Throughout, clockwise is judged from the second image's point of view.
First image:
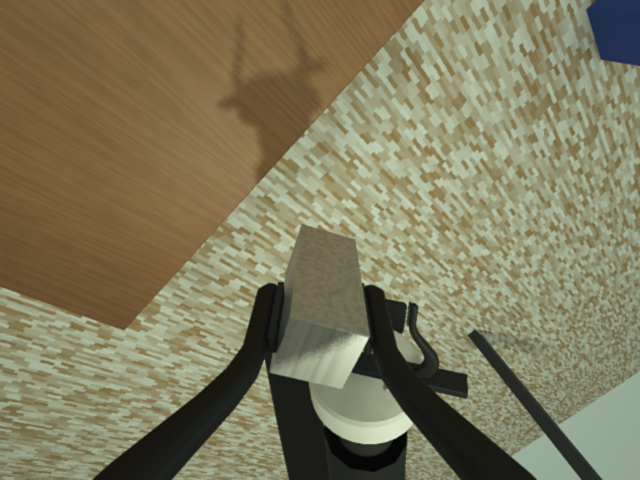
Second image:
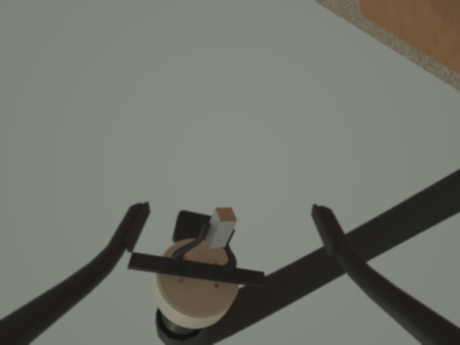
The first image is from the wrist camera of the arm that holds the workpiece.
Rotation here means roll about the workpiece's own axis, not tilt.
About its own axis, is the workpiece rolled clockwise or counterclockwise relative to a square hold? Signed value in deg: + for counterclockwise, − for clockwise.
+17

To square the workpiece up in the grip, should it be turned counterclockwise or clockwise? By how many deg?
17 deg clockwise

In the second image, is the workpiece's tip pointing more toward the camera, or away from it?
Toward
